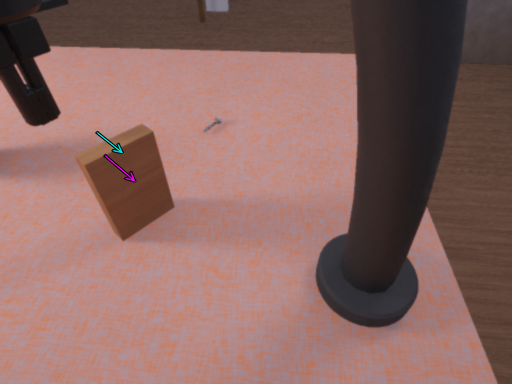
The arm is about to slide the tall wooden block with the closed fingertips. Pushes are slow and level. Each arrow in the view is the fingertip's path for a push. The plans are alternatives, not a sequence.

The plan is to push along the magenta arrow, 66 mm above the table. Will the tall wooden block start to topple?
Yes.

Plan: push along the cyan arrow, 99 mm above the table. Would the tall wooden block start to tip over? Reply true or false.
true
